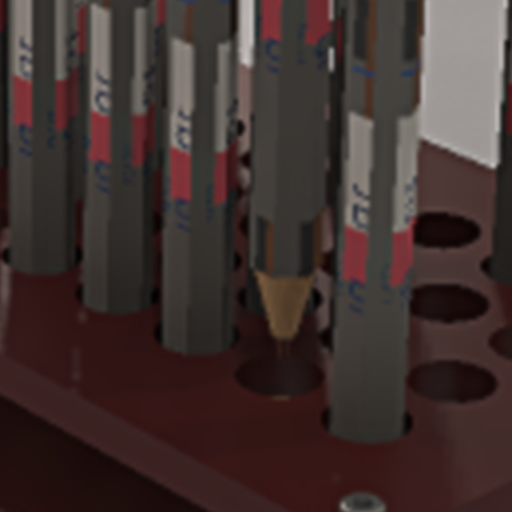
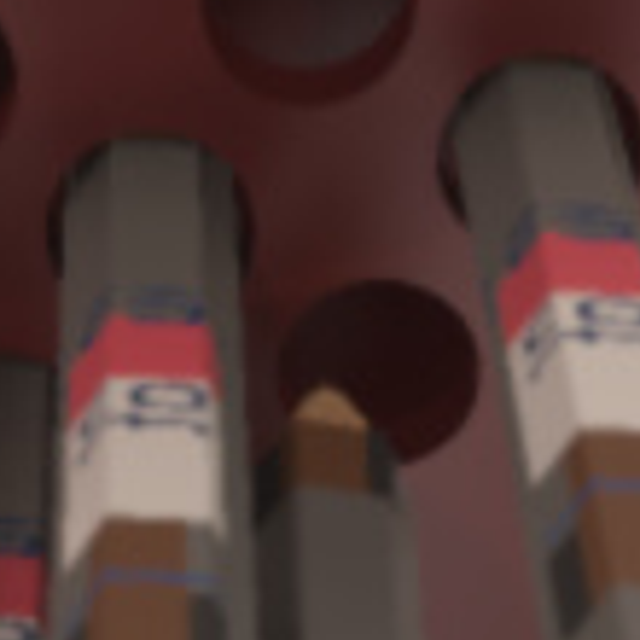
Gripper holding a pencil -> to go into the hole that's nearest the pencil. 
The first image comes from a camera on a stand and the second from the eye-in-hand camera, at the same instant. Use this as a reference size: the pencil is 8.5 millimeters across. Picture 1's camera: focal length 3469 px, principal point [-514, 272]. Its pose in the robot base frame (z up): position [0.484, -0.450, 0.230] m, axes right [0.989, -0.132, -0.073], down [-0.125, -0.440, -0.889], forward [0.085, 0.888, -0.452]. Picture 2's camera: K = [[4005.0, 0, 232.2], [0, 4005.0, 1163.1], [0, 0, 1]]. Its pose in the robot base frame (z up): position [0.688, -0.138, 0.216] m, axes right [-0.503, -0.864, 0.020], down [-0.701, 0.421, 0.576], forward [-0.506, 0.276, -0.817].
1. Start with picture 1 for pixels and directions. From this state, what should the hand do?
Shift the pencil 2.8 mm to the near side. Then slide it straight in.
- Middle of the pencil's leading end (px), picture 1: [282, 356]
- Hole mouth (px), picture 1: [279, 375]
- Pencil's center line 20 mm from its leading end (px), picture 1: [287, 201]
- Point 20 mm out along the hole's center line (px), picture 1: [284, 222]
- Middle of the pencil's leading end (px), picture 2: [324, 388]
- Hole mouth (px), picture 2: [379, 375]
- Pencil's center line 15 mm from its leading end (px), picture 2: [328, 522]
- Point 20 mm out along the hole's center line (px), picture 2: [400, 554]
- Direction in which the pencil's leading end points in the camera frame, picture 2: [0.01, -0.58, 0.81]
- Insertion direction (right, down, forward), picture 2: [-0.02, -0.58, 0.82]
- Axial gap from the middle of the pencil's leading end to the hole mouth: 1.0 mm
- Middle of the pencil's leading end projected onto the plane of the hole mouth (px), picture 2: [323, 379]
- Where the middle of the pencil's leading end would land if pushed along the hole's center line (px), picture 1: [282, 364]
